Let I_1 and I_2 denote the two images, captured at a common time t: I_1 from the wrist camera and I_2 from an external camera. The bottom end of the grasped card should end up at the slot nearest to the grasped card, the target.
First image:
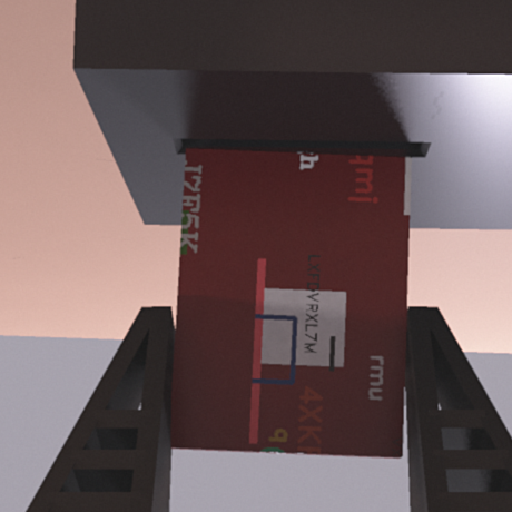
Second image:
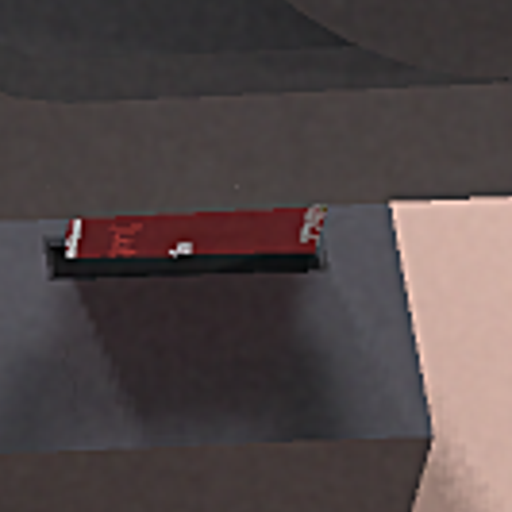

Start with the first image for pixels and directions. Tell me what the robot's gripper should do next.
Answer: It's lined up and straight, so guide it straight in.

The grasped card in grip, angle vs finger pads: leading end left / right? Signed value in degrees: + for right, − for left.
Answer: 2.5
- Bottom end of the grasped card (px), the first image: (298,154)
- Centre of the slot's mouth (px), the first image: (301,148)
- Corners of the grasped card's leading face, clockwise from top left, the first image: (185,146), (411,156), (409,162), (187,152)
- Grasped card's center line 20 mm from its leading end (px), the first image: (290,338)
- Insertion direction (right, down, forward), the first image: [0.01, -0.99, 0.14]
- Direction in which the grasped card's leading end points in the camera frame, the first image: [0.04, -0.99, 0.14]
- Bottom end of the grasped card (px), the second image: (189,246)
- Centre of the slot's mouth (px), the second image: (186,254)
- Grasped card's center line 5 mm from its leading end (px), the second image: (197,216)
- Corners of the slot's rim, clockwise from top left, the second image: (51,242), (316,233), (321,265), (55,275)
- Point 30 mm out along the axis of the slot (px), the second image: (223,64)
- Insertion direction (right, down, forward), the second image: [-0.07, 0.62, 0.78]
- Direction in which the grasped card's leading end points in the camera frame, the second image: [-0.10, 0.62, 0.78]
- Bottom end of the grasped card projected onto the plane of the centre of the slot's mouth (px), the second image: (189,249)
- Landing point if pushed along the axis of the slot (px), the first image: (298,149)
